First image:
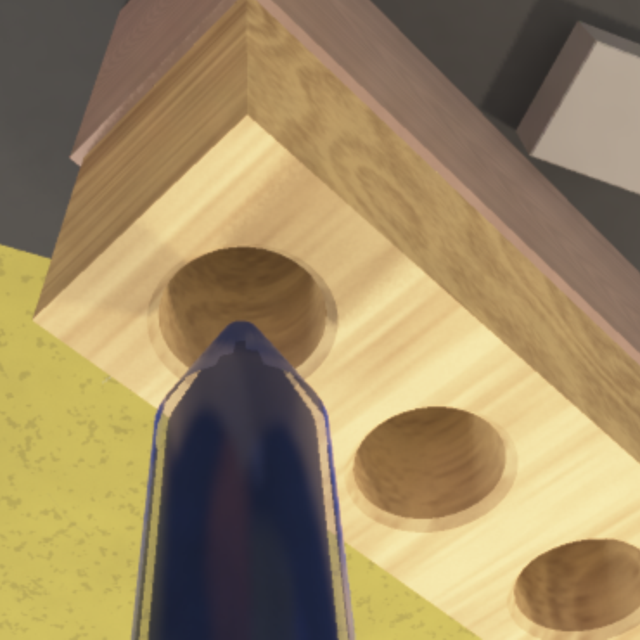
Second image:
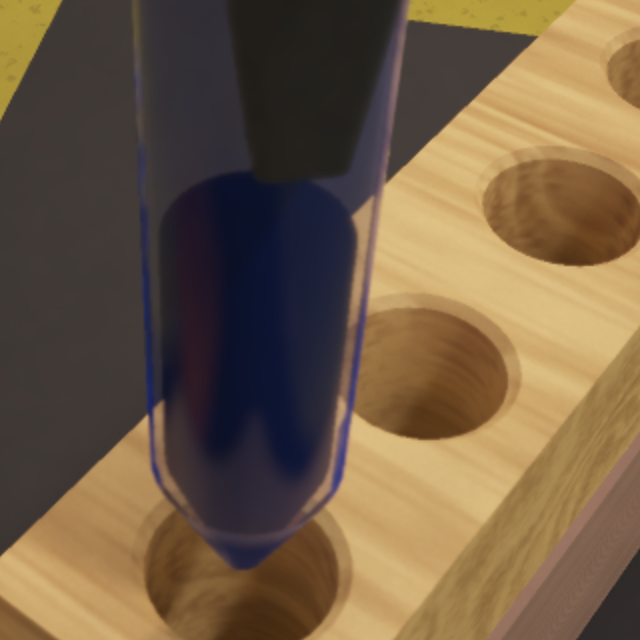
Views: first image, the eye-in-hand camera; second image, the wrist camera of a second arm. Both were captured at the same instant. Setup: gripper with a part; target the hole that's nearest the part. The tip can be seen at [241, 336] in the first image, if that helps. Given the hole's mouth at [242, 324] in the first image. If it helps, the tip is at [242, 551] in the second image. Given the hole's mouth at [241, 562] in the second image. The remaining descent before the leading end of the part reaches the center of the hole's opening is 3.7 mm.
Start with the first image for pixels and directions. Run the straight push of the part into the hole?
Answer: Yes. It's lined up and straight, so push it straight in.

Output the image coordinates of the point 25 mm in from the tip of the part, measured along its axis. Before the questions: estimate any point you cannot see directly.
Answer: [241, 428]

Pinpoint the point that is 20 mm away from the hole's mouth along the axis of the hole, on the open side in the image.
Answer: [242, 394]

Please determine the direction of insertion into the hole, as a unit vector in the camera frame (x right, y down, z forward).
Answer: [0.00, -0.51, 0.86]

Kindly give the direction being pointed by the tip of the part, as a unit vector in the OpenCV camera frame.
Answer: [-0.01, -0.51, 0.86]

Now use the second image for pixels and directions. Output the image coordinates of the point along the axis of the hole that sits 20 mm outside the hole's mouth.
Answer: [245, 490]

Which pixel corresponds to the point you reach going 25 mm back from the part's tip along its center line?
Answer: [246, 456]

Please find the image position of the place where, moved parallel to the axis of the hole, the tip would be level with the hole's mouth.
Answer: [241, 563]

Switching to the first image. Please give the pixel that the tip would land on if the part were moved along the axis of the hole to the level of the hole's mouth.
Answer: [241, 324]
